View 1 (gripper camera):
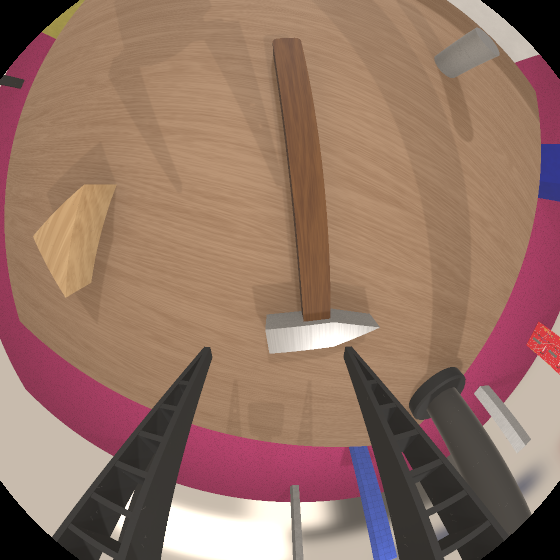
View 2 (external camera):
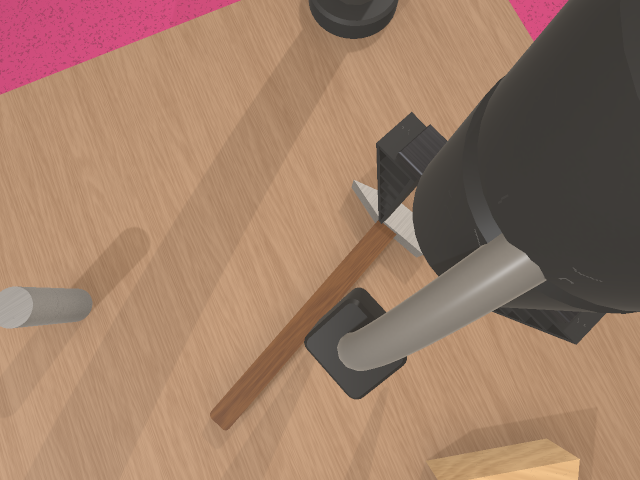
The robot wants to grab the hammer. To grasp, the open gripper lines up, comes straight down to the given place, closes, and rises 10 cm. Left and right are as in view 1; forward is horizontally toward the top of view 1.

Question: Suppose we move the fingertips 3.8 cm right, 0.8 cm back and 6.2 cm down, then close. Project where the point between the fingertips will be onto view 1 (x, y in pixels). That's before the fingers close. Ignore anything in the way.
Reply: [328, 308]

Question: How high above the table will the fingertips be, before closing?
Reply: 0.8 cm

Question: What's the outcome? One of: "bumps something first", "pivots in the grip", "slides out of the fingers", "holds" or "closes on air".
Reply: holds
